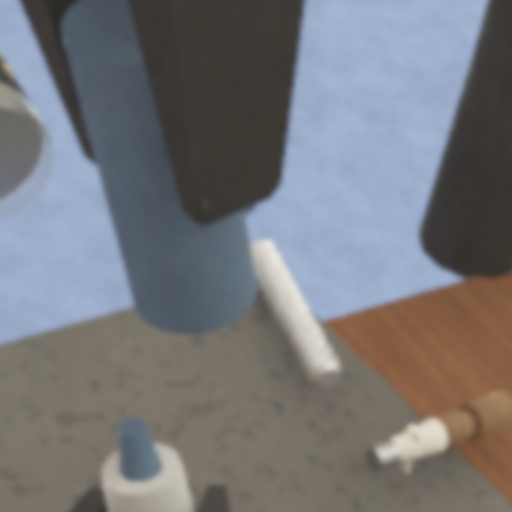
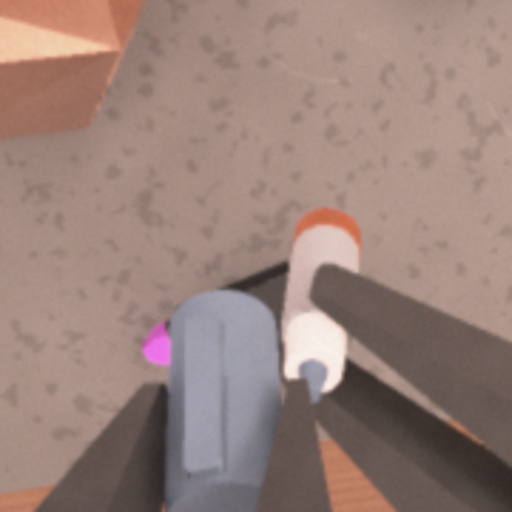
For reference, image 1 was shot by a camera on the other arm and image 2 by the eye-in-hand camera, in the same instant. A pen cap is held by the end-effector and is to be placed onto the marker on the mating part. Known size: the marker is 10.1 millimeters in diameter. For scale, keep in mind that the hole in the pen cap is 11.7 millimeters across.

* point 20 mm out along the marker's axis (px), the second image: (300, 483)
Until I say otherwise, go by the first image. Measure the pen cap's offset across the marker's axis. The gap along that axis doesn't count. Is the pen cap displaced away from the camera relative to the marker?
Yes
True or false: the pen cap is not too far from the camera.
False
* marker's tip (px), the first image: (131, 426)
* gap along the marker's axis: 5.0 mm
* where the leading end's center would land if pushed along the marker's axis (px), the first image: (201, 327)
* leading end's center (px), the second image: (223, 328)
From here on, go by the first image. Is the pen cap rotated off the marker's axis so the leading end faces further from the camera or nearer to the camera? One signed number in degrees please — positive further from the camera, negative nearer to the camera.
9
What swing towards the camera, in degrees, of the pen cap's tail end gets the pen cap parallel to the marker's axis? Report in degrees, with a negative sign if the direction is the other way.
-9
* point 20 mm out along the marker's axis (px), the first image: (96, 275)
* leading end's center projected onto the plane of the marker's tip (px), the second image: (227, 308)
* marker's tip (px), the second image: (310, 395)
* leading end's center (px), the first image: (195, 293)
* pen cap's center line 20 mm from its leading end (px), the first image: (166, 157)
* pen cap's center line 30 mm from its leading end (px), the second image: (226, 484)
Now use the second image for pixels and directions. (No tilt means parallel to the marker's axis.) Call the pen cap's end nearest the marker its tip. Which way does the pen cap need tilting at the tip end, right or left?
Right
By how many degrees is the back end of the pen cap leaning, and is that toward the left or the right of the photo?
8°, toward the right.
